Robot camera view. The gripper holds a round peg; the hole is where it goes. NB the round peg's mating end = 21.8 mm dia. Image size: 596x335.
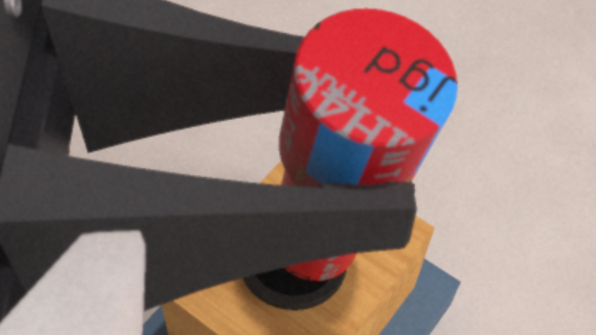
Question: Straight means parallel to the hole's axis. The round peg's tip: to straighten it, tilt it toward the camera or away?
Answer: Toward, by 7°.

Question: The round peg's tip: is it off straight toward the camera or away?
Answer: Away, by 7°.

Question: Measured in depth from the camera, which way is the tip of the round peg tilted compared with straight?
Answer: Away from the camera

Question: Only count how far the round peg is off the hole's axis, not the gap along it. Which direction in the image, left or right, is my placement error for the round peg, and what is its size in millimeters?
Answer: Right, 4.7 mm

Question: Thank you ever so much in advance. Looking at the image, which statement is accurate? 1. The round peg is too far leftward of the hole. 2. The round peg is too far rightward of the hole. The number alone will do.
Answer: 2

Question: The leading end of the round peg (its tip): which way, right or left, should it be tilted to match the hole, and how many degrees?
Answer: Right, 6°

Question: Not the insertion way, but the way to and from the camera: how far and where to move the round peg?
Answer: 1.3 mm farther from the camera

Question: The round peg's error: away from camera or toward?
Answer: Toward the camera.

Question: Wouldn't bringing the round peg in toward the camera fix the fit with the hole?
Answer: No
